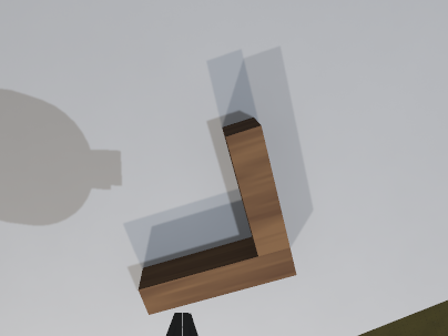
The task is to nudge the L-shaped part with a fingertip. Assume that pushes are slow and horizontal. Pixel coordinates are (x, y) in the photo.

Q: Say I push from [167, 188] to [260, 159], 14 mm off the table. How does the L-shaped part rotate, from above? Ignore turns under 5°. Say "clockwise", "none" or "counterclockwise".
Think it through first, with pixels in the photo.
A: In the photo, it goes mostly right.
The center of mass is at [232, 236].
The push's line passes above the center of mass.
Pushing right, above the center of mass, turns it clockwise.
Answer: clockwise
